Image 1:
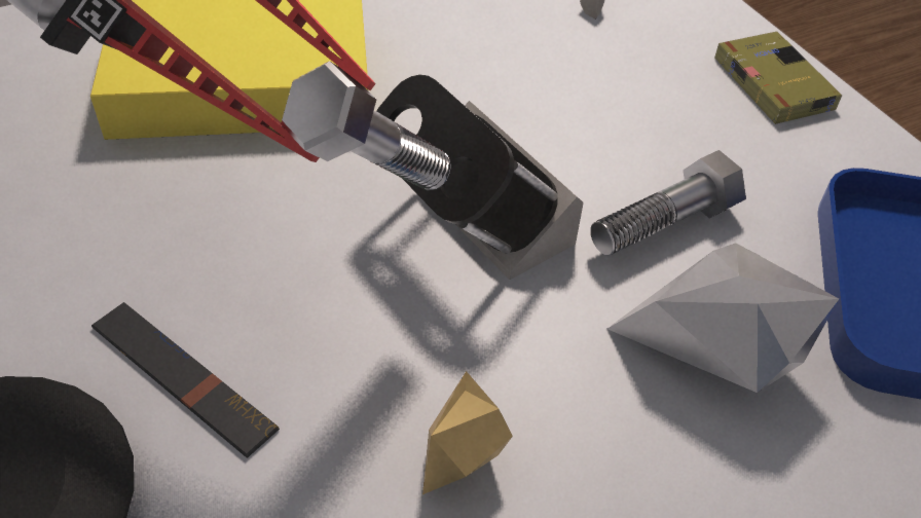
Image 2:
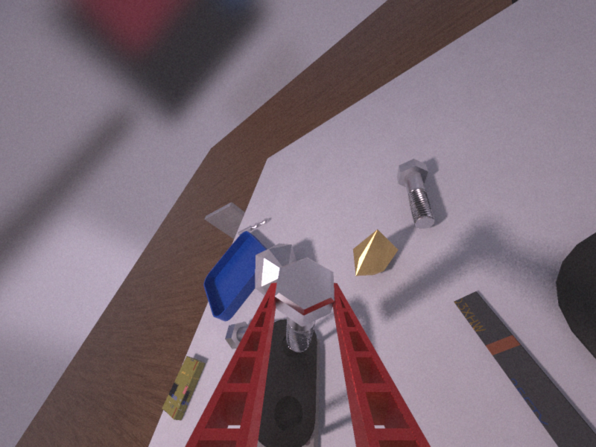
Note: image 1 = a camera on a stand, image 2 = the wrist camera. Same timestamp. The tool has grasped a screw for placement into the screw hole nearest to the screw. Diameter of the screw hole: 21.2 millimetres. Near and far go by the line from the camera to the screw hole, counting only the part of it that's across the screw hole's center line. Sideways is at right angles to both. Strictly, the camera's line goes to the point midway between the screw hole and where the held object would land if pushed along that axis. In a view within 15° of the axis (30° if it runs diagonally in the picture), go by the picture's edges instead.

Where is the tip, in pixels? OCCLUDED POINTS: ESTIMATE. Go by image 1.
(433, 170)

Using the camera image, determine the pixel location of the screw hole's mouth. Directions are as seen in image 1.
(458, 177)

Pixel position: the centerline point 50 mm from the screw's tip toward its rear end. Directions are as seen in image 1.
(373, 136)

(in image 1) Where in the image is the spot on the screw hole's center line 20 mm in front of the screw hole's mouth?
(437, 163)

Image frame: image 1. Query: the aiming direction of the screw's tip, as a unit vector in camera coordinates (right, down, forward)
[0.48, 0.20, 0.85]

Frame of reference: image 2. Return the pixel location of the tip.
(298, 339)

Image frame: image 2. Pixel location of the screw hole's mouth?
(294, 344)

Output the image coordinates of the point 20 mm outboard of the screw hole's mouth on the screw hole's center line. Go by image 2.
(294, 337)

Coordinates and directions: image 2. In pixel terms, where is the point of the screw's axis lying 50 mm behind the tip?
(301, 313)

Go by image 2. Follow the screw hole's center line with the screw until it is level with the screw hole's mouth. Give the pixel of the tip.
(298, 345)

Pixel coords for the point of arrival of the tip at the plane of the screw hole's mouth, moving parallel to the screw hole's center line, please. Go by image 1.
(452, 182)

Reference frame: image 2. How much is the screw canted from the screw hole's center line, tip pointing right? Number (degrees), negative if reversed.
-2

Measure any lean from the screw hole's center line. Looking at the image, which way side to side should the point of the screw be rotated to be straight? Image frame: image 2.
Right

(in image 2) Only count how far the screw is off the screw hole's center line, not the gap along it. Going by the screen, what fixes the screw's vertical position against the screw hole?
Bring it higher

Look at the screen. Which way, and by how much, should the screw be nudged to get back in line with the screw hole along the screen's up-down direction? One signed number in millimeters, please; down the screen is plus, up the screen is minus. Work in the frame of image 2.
-1.2 mm

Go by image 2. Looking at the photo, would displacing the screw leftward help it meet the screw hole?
Yes

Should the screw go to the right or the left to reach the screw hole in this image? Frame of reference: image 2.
The left

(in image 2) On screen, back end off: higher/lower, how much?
Higher, 3°

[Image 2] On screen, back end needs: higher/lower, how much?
Lower, 3°

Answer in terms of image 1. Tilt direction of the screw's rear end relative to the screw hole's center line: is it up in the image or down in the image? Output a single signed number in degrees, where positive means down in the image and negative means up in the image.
+2

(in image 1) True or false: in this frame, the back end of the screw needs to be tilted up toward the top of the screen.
True
